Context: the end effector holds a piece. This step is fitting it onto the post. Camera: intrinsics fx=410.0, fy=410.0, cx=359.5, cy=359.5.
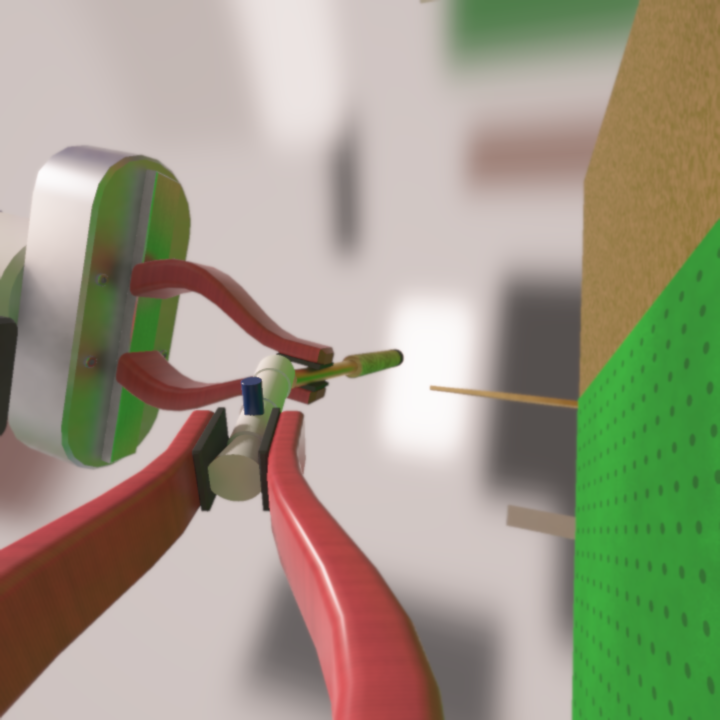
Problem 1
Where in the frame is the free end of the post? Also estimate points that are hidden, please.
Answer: (288, 379)

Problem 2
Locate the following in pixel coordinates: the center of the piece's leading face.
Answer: (276, 371)

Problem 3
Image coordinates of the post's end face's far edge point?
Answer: (280, 381)

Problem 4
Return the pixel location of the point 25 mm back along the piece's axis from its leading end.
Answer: (263, 406)

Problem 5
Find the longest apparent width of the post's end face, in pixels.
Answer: 19

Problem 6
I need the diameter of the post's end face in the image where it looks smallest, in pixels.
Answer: 16

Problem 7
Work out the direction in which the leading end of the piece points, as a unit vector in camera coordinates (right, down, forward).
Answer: [-0.03, -0.38, 0.92]

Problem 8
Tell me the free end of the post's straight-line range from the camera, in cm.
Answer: 14.9 cm

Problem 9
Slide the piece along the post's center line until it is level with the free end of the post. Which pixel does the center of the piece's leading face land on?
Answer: (281, 370)

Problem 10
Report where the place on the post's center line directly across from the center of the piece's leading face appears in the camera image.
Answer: (283, 380)

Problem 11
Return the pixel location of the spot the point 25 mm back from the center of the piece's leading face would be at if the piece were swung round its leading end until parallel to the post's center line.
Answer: (229, 379)

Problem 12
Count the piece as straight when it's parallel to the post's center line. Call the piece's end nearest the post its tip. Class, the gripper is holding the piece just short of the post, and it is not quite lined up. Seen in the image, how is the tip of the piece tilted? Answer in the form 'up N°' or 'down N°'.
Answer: up 22.6°

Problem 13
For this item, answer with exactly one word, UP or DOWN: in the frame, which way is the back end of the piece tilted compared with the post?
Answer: DOWN

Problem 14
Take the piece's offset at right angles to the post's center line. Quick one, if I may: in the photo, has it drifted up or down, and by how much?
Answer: Up, 4 mm

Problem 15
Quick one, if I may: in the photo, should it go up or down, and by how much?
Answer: Down, 4 mm

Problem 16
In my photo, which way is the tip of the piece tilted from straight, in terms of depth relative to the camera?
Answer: Away from the camera

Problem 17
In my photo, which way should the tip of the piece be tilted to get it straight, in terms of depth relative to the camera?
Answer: Toward the camera

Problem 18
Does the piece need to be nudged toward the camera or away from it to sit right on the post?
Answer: Toward it

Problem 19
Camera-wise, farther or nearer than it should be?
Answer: Farther
